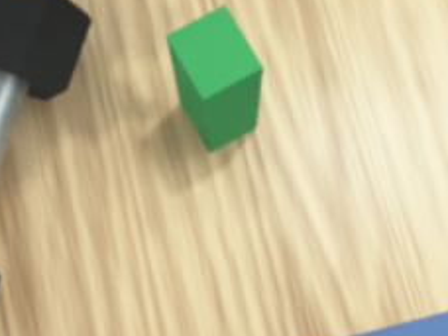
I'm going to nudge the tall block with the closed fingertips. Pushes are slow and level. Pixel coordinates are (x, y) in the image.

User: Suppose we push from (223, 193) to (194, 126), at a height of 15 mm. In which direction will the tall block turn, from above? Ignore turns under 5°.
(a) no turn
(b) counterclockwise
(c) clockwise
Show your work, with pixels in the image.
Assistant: In the image, it goes mostly up.
The center of mass is at (216, 87). Projected to the push's height, it's at (217, 107).
The push's line passes left of the center of mass.
Pushing up, left of the center of mass, turns it clockwise.
Answer: c
